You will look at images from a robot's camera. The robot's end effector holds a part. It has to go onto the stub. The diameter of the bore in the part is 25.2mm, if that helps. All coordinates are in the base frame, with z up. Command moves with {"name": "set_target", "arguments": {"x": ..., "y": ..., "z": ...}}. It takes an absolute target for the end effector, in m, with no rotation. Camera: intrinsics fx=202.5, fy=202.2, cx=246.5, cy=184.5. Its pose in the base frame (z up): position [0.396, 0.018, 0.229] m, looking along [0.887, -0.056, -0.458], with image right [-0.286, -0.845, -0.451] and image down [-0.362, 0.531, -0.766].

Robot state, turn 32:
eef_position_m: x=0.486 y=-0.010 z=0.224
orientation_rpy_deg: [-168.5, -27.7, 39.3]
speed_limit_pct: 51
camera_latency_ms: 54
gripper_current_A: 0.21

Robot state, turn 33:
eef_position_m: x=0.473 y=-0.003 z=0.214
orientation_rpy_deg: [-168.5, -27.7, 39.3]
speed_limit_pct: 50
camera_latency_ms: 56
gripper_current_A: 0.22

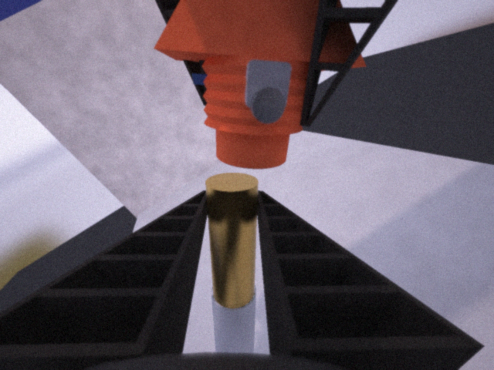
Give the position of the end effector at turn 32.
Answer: x=0.486 y=-0.010 z=0.224
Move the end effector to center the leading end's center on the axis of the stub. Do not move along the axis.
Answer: {"name": "set_target", "arguments": {"x": 0.478, "y": 0.003, "z": 0.217}}
